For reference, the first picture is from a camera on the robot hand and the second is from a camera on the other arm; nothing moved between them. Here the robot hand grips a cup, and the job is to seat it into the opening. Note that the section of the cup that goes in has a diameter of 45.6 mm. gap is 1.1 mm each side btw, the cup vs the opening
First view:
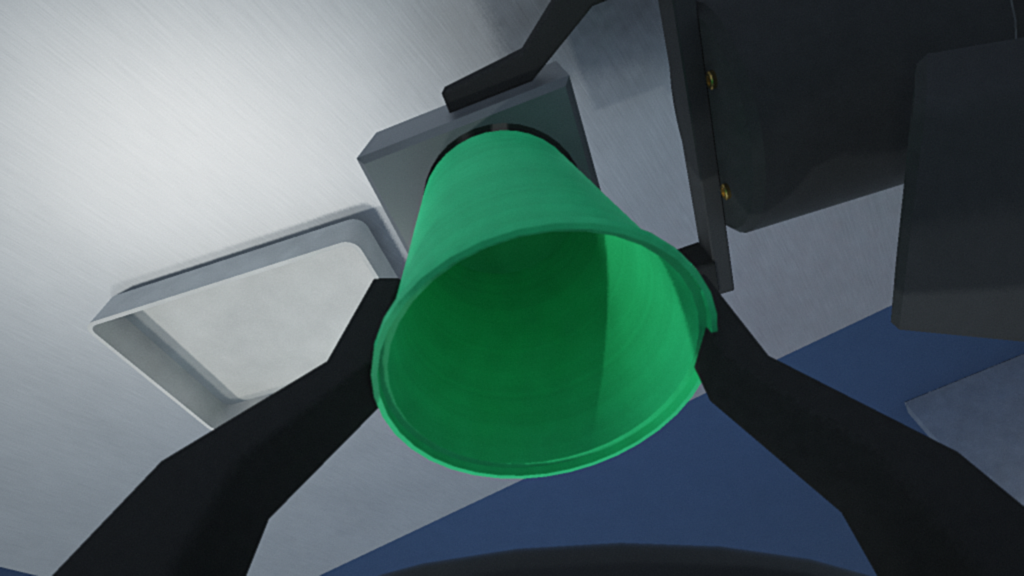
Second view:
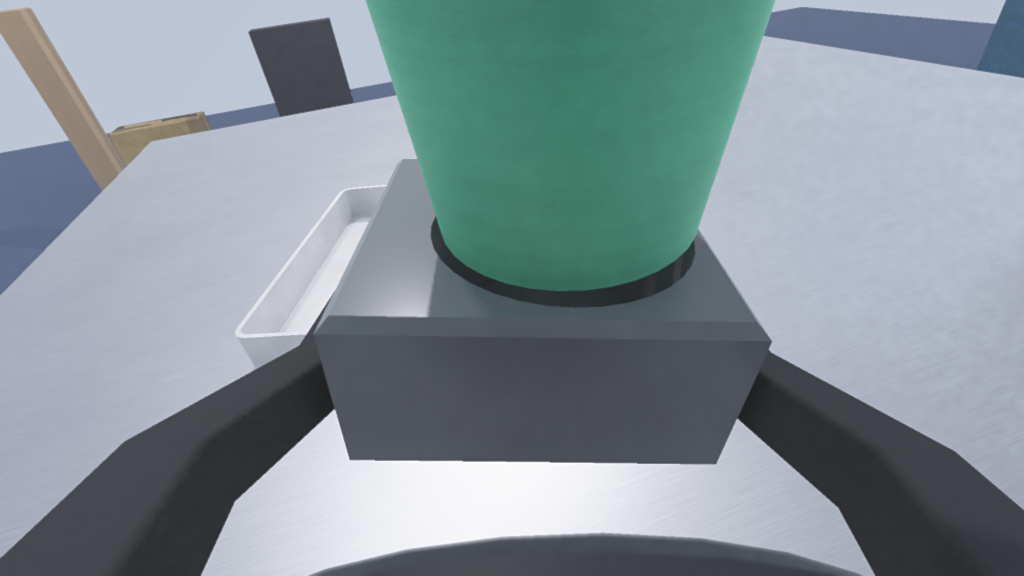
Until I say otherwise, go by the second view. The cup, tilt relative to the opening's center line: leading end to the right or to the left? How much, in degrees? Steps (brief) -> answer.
Leading end at (565, 209)
30 mm back along its center line: (565, 25)
If it were straight, that would be at (584, 21)
The difference has a component of 18.5 px to the left
At about 7.01 px/mm, that's 18.5 / 7.01 = 2.6 mm
Its rear end leans asin(2.6 / 30) = 5° that way, so its leading end points to the right
=> 5 degrees right
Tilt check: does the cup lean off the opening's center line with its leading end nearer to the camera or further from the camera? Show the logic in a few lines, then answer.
Leading end at (565, 209)
30 mm back along its center line: (565, 25)
If it were straight, that would be at (584, 21)
The difference has a component of 2.4 px nearer to the camera
At about 0.99 px/mm, that's 2.4 / 0.99 = 2.4 mm
Its rear end leans asin(2.4 / 30) = 5° that way, so its leading end points further from the camera
=> further
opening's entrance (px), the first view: (504, 205)
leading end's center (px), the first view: (502, 209)
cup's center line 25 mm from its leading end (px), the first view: (515, 254)
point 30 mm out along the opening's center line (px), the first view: (508, 252)
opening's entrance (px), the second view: (560, 227)
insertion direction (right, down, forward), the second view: [-0.02, 0.81, 0.59]
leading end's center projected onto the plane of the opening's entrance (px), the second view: (564, 226)
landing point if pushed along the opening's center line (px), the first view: (502, 204)
